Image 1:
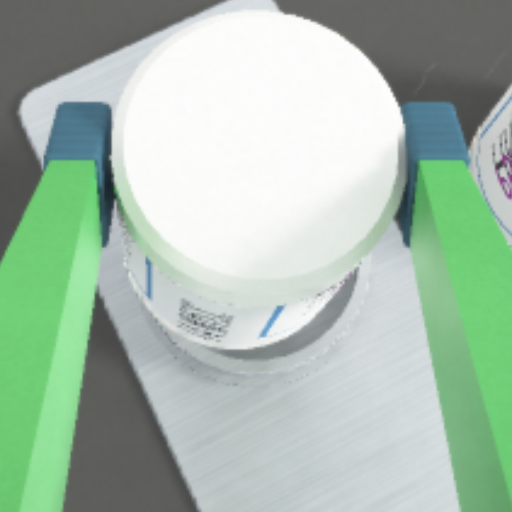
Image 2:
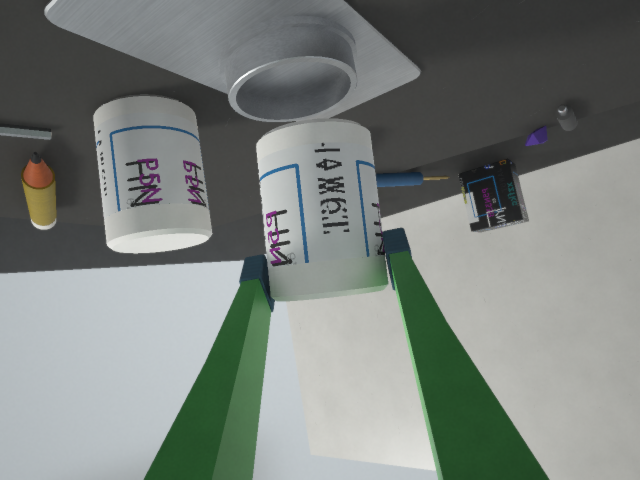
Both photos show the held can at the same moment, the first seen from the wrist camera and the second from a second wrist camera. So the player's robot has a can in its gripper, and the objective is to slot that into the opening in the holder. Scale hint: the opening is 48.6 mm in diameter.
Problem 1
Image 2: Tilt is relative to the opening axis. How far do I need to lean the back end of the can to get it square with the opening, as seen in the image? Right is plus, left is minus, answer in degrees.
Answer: 3.8°
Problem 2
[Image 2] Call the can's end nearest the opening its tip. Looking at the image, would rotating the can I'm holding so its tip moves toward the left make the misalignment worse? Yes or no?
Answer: No
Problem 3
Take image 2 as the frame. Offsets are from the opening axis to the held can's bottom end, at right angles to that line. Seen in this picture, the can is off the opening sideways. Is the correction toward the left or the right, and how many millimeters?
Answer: Toward the left, 4.6 mm
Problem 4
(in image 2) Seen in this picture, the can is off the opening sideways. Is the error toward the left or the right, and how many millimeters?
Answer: Toward the right, 4.6 mm
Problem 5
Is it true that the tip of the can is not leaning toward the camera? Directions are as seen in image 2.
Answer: No
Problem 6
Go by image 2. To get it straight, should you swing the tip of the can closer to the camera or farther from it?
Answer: farther
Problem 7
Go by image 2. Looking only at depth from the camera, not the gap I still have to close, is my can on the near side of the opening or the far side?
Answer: It's on the near side.
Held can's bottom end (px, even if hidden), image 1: (233, 237)
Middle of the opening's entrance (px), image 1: (254, 252)
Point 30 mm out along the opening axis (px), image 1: (256, 227)
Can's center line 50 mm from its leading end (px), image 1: (253, 169)
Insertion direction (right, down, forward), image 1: [0.00, 0.31, 0.95]
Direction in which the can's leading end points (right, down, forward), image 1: [-0.07, 0.35, 0.93]
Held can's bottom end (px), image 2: (313, 137)
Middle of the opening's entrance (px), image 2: (293, 94)
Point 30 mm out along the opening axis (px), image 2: (305, 162)
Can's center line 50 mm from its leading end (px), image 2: (326, 258)
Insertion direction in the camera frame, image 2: [-0.17, -0.98, 0.14]
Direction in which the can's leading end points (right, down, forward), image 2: [-0.11, -0.99, 0.09]
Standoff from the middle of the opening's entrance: 20.7 mm
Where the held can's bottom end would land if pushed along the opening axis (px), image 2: (304, 91)
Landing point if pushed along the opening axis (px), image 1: (233, 254)
